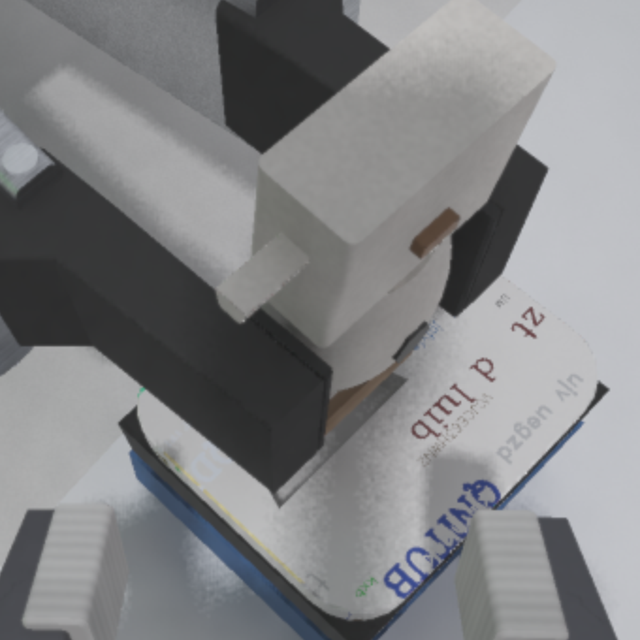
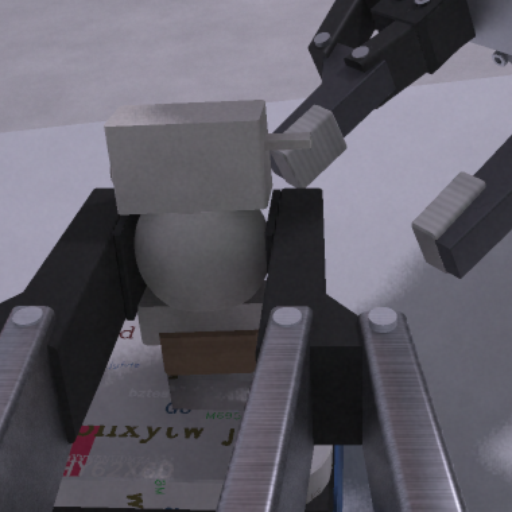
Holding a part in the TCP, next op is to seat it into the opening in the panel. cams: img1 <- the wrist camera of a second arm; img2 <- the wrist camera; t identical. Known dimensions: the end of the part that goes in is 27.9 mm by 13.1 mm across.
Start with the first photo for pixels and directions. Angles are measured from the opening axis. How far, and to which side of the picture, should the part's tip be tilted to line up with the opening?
6° to the right
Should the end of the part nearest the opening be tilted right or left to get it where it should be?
right
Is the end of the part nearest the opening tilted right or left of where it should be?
left
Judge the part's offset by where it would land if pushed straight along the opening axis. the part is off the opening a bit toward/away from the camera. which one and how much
away, 1.8 mm
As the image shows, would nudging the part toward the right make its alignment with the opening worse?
Yes
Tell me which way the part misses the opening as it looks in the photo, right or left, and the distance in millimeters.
Right, 1.9 millimeters
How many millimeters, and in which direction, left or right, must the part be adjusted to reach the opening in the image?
1.9 mm, left
